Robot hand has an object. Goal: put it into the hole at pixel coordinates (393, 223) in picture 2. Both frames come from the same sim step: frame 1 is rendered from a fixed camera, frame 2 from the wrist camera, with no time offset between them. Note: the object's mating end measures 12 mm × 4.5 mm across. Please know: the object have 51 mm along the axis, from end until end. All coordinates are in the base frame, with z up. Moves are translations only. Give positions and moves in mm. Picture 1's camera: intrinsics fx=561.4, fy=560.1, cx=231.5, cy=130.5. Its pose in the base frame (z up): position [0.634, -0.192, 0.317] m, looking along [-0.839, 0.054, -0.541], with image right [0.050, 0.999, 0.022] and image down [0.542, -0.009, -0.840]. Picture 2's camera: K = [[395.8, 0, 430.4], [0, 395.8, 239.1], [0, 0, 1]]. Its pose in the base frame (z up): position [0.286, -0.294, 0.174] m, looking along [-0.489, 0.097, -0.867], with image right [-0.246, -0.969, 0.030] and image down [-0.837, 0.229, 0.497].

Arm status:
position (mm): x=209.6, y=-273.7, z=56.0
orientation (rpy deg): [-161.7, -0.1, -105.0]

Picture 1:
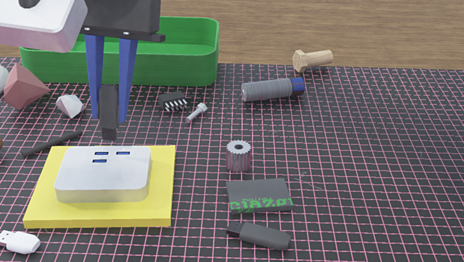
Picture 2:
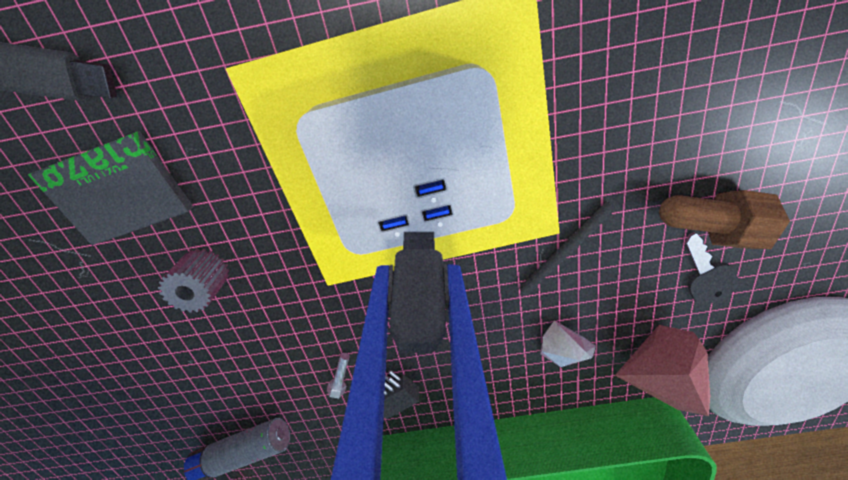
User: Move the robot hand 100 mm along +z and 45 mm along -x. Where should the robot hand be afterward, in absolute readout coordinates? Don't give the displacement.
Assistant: x=164.6, y=-273.7, z=156.0
